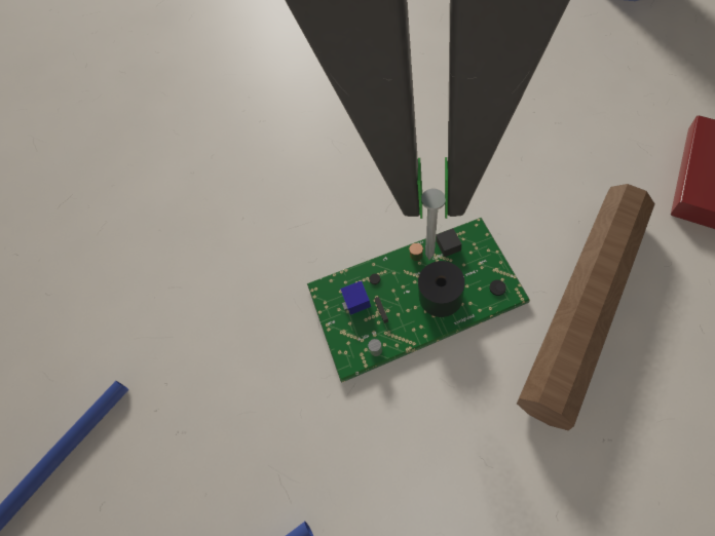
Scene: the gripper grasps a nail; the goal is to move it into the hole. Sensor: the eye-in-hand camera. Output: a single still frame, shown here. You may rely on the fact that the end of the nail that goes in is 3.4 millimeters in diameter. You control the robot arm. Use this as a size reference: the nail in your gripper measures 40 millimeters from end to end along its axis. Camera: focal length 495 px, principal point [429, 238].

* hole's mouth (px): [441, 281]
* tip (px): [429, 259]
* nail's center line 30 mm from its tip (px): [432, 215]
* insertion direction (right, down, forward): [0.01, 0.51, 0.86]
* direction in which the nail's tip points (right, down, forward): [-0.03, 0.51, 0.86]
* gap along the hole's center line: 0.0163 m
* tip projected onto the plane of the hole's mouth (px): [429, 278]

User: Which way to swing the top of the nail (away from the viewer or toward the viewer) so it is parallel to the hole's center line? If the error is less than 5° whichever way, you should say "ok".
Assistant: ok

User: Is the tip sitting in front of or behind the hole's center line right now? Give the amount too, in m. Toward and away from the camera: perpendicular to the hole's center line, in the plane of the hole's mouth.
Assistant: behind, 0.0013 m

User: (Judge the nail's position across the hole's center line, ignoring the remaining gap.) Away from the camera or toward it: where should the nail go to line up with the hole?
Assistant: Toward it

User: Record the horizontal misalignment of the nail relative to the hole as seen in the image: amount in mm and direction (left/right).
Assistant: 4.7 mm left

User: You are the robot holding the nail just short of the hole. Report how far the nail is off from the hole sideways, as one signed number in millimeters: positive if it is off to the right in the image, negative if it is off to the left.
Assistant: -4.7 mm

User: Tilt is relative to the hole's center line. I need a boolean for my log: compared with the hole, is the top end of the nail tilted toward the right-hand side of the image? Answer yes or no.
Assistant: yes

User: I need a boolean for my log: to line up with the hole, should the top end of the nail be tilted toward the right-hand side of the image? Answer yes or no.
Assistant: no
